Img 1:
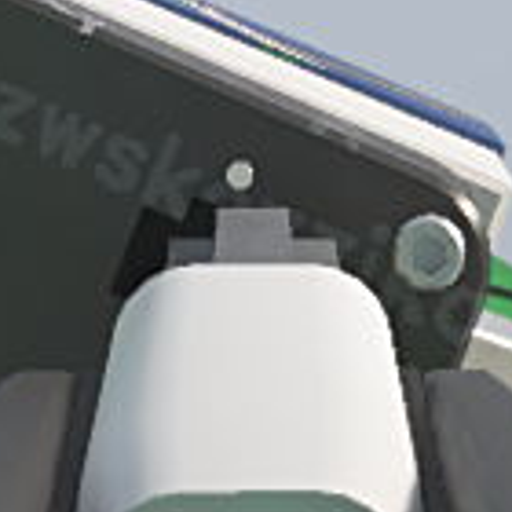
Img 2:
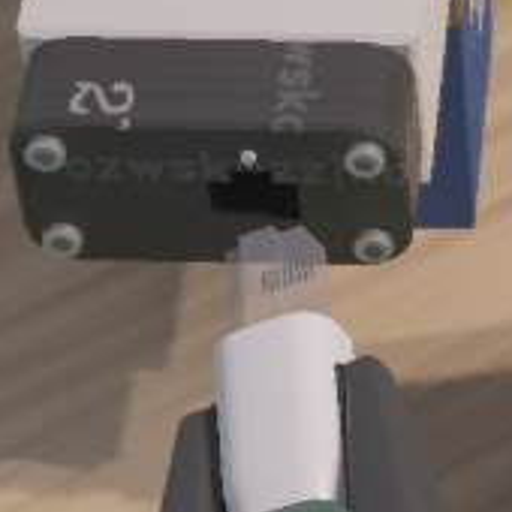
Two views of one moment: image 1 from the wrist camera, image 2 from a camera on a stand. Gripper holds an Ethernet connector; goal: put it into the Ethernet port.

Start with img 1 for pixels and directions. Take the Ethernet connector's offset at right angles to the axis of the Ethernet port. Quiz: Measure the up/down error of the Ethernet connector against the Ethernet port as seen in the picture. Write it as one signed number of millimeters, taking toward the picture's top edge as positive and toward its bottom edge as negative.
+2 mm

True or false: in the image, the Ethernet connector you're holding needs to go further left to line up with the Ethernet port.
True

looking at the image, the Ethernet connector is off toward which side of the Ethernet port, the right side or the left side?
the right side

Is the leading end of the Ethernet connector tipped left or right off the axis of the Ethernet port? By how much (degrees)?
5° left

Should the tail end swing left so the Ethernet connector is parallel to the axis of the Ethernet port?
yes

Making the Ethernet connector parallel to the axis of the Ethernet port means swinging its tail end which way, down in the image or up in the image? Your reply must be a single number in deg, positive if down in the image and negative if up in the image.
-12

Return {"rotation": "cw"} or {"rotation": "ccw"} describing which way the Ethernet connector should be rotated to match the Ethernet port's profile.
{"rotation": "cw"}

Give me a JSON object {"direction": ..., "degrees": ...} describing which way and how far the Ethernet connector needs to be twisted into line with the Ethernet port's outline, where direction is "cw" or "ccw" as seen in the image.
{"direction": "cw", "degrees": 22}
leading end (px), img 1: (252, 285)
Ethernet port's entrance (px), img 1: (196, 281)
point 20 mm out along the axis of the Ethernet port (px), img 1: (157, 327)
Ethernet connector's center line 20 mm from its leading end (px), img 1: (251, 409)
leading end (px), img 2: (275, 249)
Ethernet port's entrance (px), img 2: (254, 200)
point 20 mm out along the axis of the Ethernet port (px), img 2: (236, 312)
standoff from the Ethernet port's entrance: 12 mm
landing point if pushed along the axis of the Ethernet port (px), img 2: (284, 183)
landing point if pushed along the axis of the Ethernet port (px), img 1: (267, 261)

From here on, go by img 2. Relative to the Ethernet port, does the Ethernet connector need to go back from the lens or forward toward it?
Back from the lens, 4 mm.

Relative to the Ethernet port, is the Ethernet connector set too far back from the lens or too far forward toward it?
Too far forward toward the lens, 4 mm.
